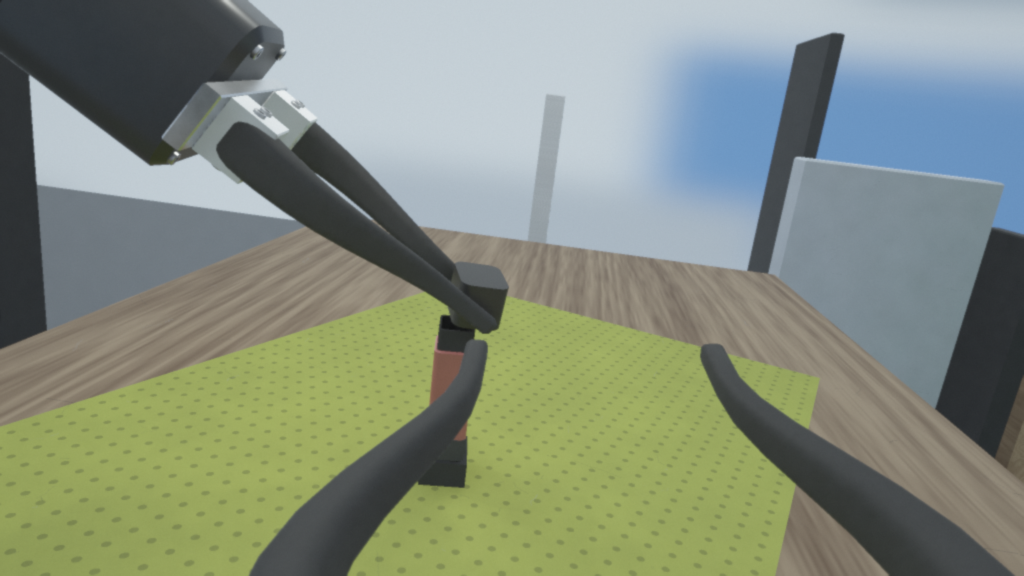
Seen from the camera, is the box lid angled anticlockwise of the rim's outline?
Yes
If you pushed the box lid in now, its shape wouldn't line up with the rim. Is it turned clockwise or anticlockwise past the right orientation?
It's turned anticlockwise past it.
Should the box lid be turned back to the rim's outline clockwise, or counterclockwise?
clockwise
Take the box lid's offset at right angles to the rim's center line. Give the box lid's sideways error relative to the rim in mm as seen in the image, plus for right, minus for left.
+6 mm
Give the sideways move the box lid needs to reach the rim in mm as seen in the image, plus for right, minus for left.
-6 mm
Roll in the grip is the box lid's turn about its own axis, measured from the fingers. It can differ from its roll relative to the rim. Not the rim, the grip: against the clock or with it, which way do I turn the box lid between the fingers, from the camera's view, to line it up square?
with
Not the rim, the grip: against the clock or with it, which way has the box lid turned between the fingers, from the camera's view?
against
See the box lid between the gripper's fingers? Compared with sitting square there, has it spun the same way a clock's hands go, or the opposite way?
It has spun the opposite way to a clock's hands, by 7°.
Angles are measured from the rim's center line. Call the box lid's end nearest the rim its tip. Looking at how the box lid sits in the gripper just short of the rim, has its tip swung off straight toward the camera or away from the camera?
Its tip has swung 6° away from the camera.
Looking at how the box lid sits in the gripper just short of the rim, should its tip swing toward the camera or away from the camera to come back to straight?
Its tip should swing 6° toward the camera.
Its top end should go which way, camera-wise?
Away from the camera.
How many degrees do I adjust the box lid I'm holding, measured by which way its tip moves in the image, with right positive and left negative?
6°
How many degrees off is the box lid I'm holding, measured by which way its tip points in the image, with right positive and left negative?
-6°
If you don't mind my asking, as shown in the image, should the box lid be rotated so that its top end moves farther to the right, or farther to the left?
Its top end should move 6° farther to the left.
